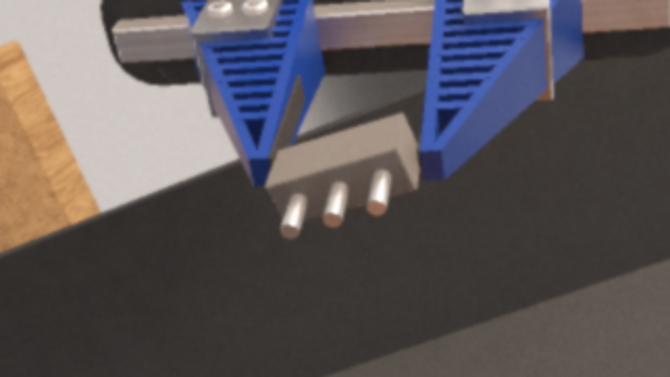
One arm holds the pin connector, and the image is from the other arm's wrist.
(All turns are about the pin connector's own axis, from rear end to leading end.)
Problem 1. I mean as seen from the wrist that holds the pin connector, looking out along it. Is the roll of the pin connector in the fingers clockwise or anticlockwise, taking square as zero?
Clockwise

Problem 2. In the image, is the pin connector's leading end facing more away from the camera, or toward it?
Toward

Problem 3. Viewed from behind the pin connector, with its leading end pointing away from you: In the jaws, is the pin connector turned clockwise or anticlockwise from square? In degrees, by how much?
15.7° clockwise
